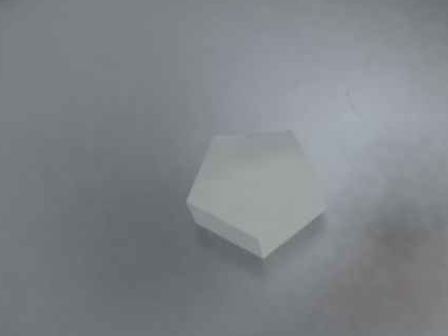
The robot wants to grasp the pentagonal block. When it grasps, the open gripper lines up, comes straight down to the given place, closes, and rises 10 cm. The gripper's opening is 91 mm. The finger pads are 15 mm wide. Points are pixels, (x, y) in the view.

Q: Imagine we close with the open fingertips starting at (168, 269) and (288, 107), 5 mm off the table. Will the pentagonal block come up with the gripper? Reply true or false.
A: true
